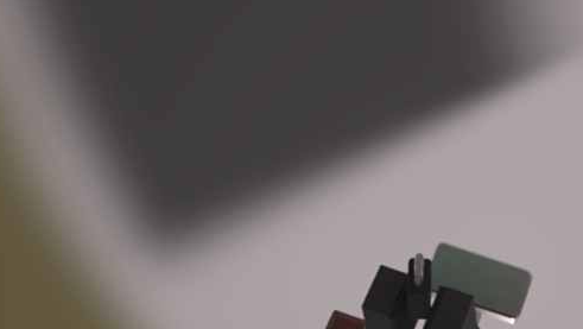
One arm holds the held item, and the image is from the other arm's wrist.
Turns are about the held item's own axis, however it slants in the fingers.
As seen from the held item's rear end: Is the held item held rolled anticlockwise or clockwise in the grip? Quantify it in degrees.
19° clockwise

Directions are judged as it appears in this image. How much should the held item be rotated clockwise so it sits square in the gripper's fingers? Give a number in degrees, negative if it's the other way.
19
